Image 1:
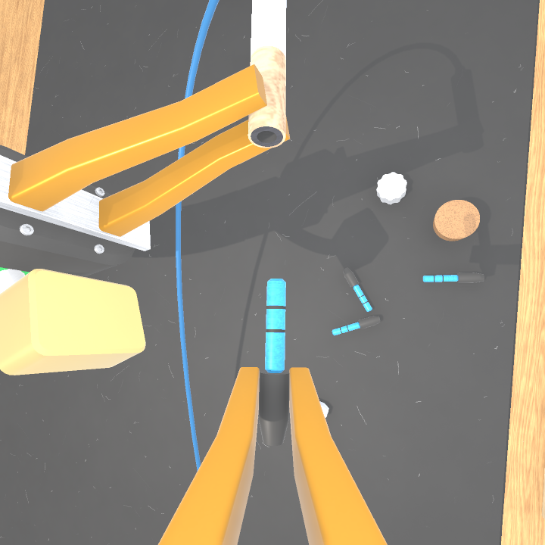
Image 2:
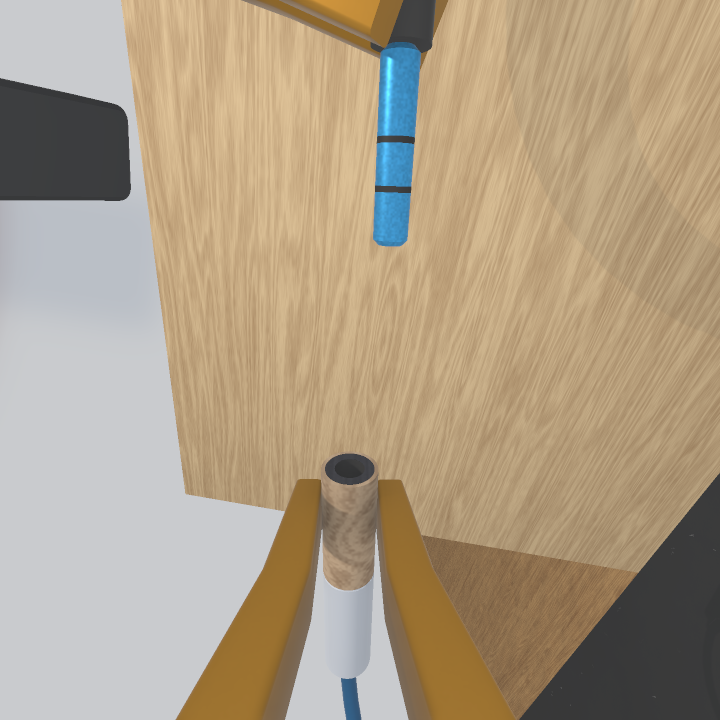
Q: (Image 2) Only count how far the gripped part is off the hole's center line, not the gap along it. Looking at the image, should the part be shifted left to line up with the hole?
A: Yes
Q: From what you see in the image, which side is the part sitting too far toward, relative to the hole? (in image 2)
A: The right
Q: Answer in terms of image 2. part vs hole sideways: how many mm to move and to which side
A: 6.9 mm, left
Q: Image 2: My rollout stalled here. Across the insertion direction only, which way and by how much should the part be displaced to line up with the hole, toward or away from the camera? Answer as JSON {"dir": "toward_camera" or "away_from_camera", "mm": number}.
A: {"dir": "toward_camera", "mm": 1.4}
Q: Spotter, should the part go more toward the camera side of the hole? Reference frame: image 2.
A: Yes
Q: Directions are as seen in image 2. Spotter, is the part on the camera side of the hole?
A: No
